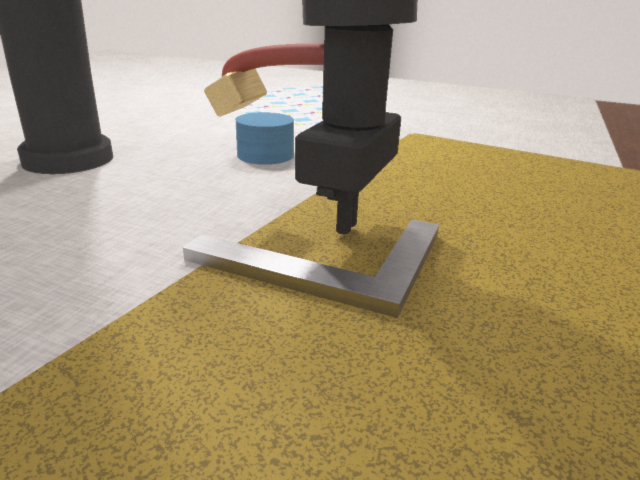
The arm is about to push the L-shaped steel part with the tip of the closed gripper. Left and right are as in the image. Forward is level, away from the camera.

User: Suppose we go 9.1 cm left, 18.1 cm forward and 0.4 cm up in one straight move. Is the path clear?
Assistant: No.
